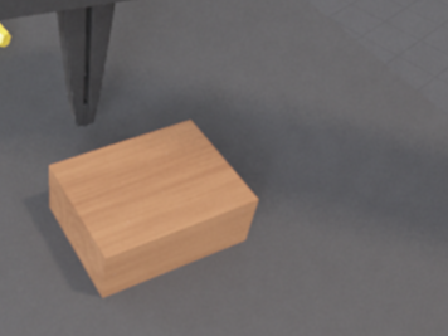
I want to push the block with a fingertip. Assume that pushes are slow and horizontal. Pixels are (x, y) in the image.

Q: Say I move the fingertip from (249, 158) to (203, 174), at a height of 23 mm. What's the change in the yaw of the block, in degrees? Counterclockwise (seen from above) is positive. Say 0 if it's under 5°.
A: 0
